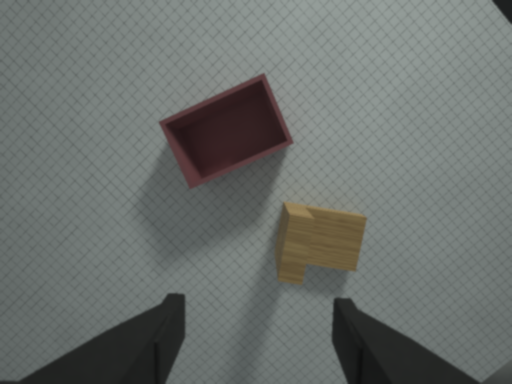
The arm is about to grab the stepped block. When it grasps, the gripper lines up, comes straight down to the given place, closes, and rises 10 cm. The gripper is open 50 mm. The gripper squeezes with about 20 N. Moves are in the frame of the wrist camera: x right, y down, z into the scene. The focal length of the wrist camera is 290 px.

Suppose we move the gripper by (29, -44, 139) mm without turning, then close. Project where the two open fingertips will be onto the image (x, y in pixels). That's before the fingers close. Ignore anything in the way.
(261, 190) and (322, 191)

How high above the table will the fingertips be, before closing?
47 mm

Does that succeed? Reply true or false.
false

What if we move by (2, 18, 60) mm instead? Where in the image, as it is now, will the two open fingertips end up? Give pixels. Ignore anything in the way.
(215, 301) and (306, 304)

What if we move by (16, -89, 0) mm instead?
(233, 56) and (380, 58)

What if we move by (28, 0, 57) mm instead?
(262, 270) and (356, 272)

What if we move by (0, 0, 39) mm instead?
(205, 280) and (310, 283)

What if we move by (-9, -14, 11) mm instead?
(169, 266) and (301, 269)
